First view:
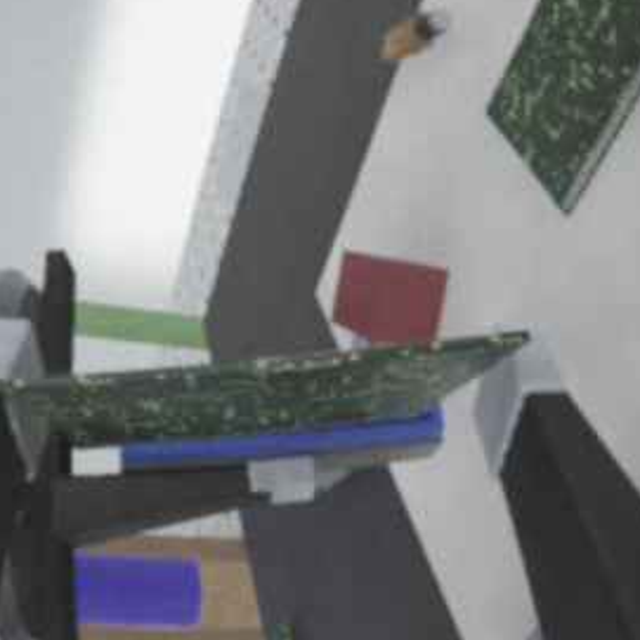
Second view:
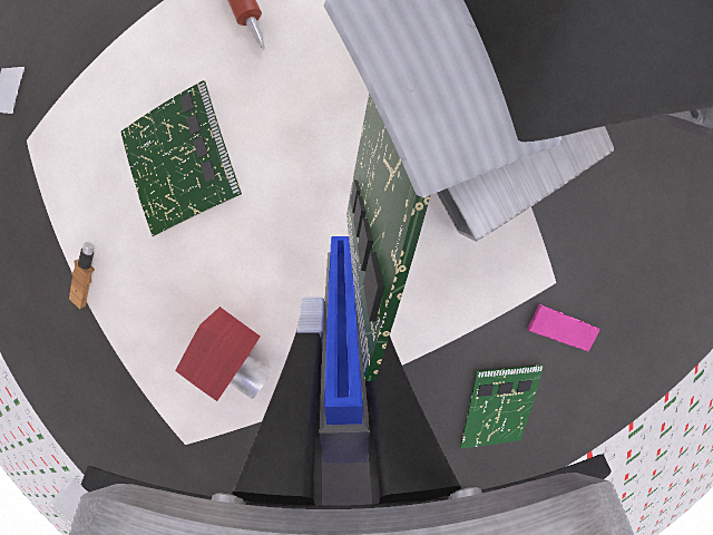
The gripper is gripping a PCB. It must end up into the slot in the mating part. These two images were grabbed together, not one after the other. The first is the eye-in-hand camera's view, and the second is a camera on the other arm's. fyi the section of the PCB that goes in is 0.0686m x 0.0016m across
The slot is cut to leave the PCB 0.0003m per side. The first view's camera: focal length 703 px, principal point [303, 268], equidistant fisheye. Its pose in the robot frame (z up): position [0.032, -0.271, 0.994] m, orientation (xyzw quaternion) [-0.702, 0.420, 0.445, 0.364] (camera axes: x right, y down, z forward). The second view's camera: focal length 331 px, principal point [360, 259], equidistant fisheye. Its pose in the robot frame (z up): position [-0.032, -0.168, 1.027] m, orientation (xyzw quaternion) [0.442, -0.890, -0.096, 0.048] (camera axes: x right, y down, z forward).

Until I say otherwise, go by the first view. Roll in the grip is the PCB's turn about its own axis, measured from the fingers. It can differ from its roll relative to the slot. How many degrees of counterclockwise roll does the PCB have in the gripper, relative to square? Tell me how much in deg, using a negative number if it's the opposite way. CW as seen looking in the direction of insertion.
6.2
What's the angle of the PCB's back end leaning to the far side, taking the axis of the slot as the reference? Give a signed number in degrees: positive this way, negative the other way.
-9.0
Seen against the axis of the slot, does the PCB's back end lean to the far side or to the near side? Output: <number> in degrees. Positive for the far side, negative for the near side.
-9.0
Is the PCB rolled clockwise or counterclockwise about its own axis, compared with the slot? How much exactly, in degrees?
Counterclockwise, 1.2 deg
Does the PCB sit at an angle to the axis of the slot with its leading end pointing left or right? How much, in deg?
Left, 1.9 deg
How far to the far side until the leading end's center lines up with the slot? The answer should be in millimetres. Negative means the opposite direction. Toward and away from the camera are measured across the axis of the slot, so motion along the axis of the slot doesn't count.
4.7
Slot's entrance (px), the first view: [284, 429]
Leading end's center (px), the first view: [255, 431]
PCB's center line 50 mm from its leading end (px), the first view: [264, 384]
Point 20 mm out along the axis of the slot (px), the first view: [288, 400]
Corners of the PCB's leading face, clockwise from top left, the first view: [97, 440], [409, 409], [410, 416], [97, 447]
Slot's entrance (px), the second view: [341, 293]
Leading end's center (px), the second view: [355, 269]
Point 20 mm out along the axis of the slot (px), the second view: [340, 227]
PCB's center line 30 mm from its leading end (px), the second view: [380, 144]
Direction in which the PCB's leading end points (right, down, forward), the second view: [-0.18, 0.86, 0.48]
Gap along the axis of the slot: 12.0 mm
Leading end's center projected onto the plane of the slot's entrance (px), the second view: [354, 308]
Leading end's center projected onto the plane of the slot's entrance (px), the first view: [255, 446]
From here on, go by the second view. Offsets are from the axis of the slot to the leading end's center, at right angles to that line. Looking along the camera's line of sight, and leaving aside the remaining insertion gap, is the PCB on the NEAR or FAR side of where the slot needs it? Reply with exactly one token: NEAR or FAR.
NEAR
